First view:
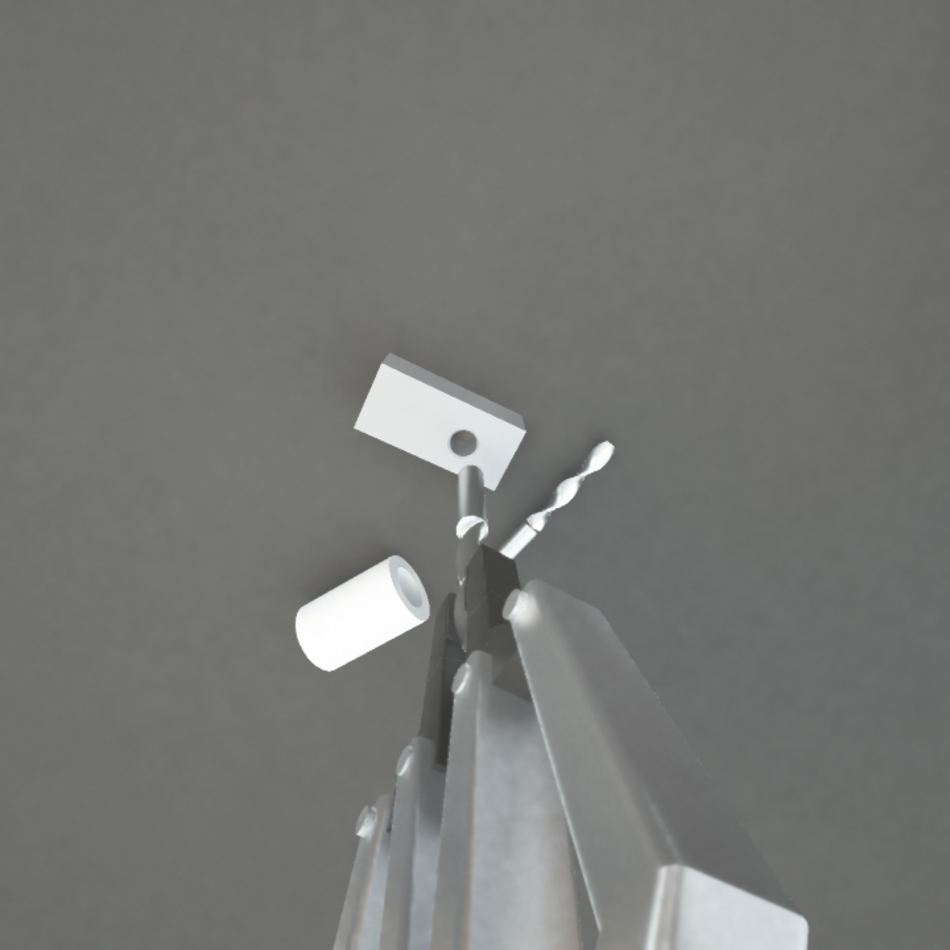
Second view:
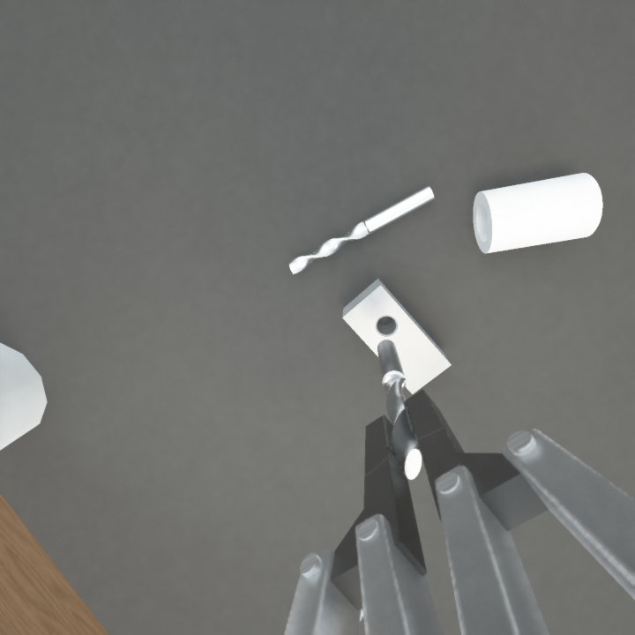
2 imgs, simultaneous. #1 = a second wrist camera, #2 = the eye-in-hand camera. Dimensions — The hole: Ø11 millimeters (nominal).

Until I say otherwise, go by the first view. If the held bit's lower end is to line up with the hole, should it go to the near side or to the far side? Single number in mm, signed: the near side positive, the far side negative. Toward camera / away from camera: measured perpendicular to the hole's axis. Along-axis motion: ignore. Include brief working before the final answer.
The first view: leading end at (470, 476), hole at (463, 444)
The second view: leading end at (386, 347), hole at (386, 326)
Let g be the gap along the axis, d the offset away from the first view's camera, and s the offset to the right in the first view
s ≈ 2.8 mm
In the first view it looks 10.7 mm out along the axis: 0.31 g + 0.95 d - 0.02 s = 10.7
In the second view it looks 9.9 mm out along the axis: 0.28 g - 0.73 d - 0.63 s = 9.9
Solving: g = 38.5 mm, d = -1.2 mm
=> -1.2
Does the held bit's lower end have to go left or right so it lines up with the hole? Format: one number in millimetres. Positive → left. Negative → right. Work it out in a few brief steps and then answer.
Leading end at (470, 476), hole at (463, 444)
Gap along the axis ≈ 38.7 mm
Pushed straight in, it lands at (470, 441)
Its miss has a component of 7.0 px right
Scale that way ≈ 2.51 px/mm
Offset = 7.0 / 2.51 = 2.8 mm
=> 2.8
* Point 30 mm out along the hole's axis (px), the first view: (462, 470)
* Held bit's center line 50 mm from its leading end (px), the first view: (472, 546)
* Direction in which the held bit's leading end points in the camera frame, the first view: [-0.02, -0.36, 0.93]
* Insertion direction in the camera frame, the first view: [-0.01, -0.36, 0.93]
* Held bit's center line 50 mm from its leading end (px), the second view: (396, 392)
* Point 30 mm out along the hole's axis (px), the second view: (391, 342)
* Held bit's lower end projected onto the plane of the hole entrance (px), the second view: (381, 326)
